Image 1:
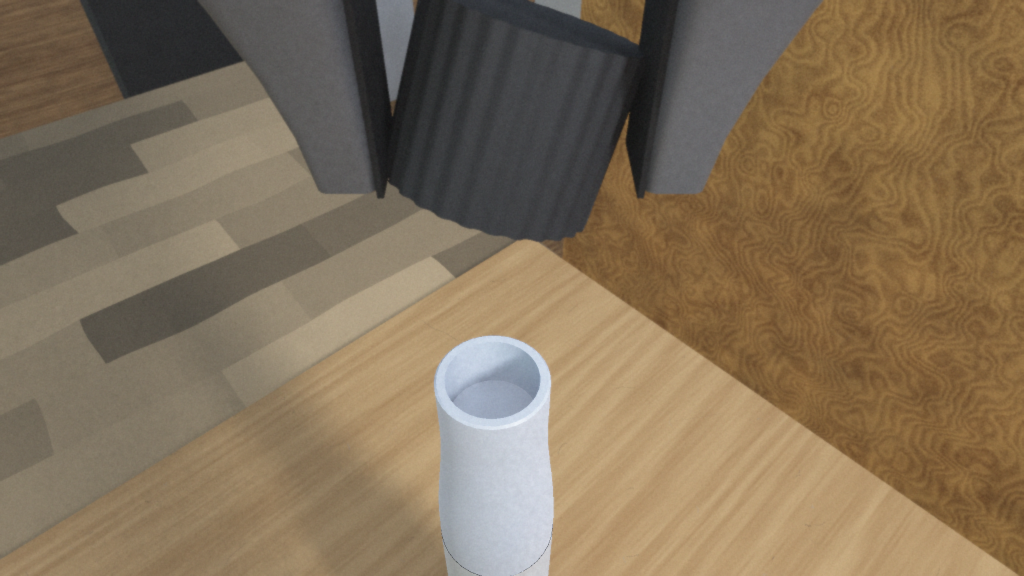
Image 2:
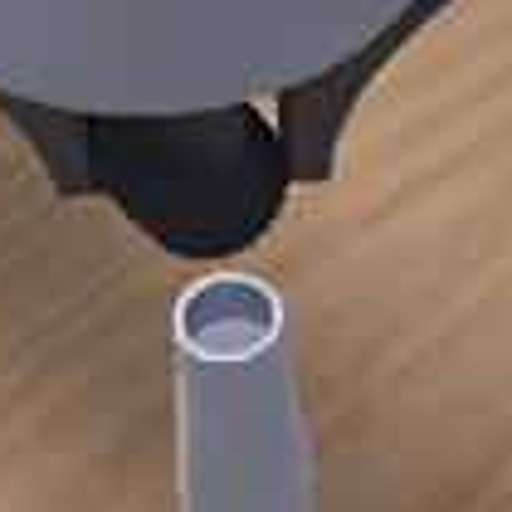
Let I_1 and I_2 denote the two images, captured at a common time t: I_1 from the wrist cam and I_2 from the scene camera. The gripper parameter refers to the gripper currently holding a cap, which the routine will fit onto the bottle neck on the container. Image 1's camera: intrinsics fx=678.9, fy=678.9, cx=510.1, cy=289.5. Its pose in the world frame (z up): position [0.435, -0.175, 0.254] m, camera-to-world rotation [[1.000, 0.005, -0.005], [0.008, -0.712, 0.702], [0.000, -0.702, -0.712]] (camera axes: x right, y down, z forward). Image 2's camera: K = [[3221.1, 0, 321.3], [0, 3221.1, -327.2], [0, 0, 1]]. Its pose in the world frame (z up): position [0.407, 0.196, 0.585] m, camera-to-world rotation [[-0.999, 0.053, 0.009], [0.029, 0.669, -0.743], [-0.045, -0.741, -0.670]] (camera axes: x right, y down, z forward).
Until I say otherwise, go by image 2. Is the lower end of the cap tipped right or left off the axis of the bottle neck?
Right
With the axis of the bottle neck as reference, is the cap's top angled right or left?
Left
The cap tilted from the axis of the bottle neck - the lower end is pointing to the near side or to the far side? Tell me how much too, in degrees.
Far side, 15°
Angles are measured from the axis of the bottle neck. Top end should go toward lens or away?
away
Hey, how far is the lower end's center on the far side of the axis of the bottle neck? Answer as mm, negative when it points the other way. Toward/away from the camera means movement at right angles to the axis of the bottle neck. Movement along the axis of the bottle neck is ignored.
-1
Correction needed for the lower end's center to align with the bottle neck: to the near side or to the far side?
Far side
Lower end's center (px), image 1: (486, 189)
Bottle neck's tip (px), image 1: (492, 378)
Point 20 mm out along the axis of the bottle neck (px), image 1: (489, 284)
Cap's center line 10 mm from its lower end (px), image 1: (511, 106)
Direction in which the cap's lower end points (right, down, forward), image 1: [-0.29, 0.84, 0.47]
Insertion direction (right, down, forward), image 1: [0.00, 0.70, 0.71]
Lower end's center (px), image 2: (213, 183)
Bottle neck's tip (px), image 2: (228, 316)
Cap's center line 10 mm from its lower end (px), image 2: (190, 159)
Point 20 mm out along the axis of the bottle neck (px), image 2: (219, 237)
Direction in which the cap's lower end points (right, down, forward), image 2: [0.32, 0.49, 0.81]
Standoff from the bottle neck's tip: 34 mm
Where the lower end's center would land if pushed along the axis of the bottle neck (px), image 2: (228, 323)
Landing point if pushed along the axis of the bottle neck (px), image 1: (492, 372)
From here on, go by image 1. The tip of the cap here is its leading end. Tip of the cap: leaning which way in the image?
Left
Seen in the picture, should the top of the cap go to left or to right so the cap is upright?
left
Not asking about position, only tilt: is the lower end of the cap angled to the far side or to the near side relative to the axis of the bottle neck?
Near side
